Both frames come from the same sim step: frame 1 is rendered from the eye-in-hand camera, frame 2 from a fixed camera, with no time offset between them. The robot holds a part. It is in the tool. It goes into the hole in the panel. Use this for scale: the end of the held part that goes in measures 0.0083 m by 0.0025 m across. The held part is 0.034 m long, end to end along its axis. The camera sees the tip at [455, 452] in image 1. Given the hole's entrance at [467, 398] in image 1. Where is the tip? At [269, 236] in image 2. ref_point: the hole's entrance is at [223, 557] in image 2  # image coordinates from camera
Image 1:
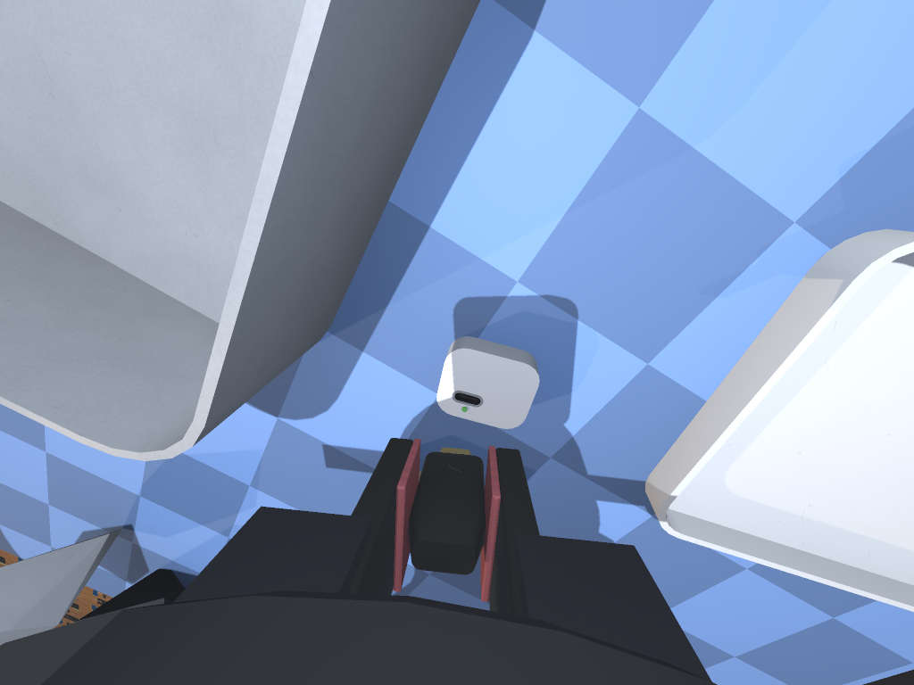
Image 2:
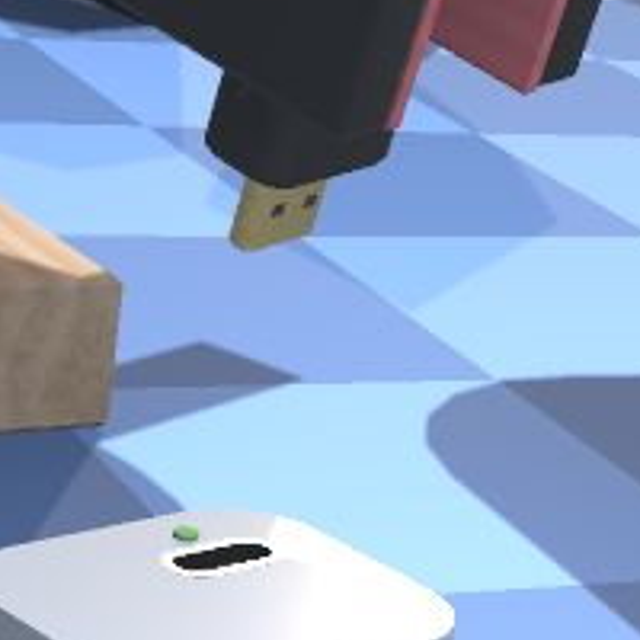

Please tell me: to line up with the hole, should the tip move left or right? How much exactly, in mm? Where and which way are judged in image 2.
0 mm
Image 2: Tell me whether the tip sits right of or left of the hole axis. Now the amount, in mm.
0 mm
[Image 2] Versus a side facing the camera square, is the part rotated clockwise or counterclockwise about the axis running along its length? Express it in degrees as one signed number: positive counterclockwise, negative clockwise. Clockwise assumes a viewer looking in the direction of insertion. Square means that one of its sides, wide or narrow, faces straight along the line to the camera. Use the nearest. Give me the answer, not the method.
-33
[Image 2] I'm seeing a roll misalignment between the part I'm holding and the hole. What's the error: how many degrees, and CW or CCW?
10° CCW
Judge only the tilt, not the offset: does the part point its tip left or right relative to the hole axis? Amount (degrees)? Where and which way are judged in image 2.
Left, 8°
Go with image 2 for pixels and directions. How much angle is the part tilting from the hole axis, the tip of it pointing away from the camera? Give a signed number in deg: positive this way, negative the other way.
11
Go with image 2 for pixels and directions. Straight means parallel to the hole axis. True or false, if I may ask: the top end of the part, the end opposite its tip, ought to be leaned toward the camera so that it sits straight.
False
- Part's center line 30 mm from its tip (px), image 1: [445, 539]
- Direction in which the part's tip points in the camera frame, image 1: [0.06, -0.21, 0.98]
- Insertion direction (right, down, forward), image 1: [0.13, -0.42, 0.90]
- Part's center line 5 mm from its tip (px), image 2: [287, 177]
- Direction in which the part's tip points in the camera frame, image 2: [-0.27, 0.84, 0.46]
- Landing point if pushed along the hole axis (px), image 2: [228, 555]
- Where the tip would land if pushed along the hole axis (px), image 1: [465, 398]
